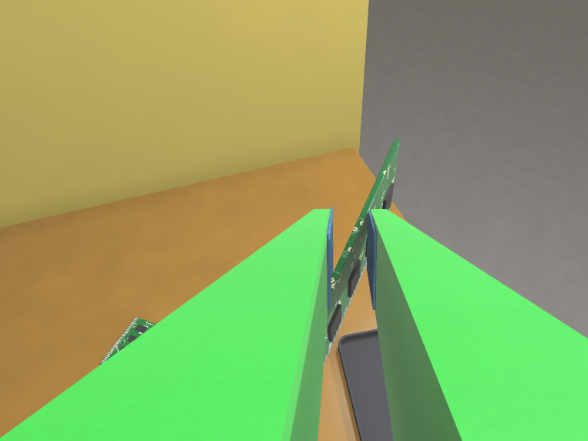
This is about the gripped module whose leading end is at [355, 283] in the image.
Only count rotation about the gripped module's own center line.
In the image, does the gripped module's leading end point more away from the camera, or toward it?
away

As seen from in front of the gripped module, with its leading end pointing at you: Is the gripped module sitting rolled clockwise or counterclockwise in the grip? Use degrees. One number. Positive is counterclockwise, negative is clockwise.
22.1

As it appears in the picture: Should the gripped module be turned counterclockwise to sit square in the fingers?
yes

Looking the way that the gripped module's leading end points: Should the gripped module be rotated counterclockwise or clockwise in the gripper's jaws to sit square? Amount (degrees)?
22.1° counterclockwise

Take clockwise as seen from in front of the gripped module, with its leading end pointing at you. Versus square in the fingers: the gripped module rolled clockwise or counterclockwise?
counterclockwise
